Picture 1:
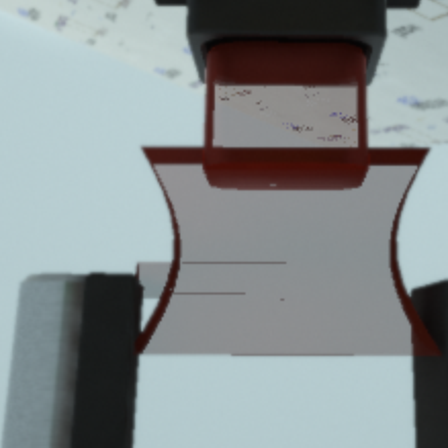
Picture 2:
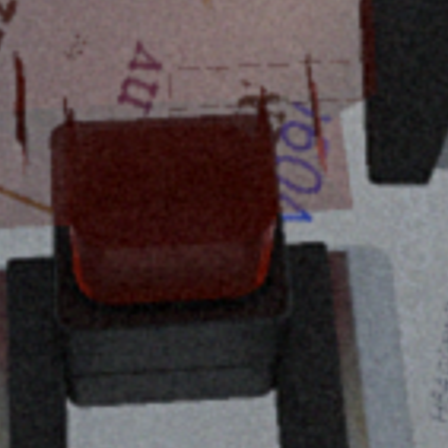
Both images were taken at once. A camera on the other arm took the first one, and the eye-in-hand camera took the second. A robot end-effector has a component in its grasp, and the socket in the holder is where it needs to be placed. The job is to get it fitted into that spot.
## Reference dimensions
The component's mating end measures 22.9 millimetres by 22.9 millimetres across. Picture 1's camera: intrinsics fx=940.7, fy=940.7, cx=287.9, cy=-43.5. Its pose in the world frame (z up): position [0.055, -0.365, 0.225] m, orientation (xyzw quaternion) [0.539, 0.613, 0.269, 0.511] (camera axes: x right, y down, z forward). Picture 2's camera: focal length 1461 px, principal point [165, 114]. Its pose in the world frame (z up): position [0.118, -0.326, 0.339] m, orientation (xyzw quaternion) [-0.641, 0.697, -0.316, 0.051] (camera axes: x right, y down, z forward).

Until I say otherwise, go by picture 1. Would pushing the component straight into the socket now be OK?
Yes. It's lined up and straight, so slide it straight in.
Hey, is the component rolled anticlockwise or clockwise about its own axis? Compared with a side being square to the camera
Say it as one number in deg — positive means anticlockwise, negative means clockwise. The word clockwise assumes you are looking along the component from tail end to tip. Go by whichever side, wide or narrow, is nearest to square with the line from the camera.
0
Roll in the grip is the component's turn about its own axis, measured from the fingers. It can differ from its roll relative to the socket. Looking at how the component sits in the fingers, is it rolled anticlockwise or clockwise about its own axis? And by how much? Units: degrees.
Anticlockwise, 5°
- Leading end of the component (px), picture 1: [286, 64]
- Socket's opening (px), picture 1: [286, 62]
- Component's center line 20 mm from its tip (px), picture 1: [285, 199]
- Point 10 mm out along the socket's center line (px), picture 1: [285, 128]
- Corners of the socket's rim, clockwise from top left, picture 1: [202, 37], [370, 39], [358, 84], [213, 82]
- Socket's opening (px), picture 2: [167, 216]
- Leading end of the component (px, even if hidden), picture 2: [167, 215]
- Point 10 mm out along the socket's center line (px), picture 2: [168, 180]
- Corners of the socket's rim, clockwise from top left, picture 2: [67, 136], [255, 126], [273, 302], [74, 313]
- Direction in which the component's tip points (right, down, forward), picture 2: [0.00, 0.48, 0.87]
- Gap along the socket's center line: 0.2 mm
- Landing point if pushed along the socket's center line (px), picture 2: [167, 216]
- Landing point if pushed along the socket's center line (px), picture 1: [286, 62]
